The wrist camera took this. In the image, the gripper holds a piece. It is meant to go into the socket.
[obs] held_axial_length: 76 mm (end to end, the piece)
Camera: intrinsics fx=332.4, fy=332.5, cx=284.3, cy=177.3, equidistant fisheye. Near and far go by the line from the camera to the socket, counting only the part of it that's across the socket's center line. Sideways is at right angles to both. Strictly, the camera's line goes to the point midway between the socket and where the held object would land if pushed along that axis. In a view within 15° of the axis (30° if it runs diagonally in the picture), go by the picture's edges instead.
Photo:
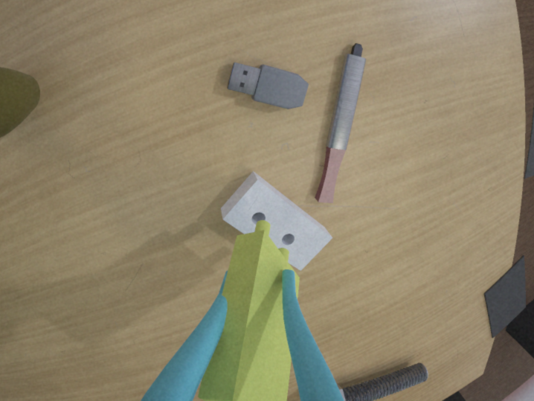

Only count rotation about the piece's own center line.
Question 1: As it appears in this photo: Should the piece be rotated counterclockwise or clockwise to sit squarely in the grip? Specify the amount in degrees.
23° clockwise
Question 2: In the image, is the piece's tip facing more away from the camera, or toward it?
Away
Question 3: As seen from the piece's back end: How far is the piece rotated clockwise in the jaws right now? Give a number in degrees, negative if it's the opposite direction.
-23
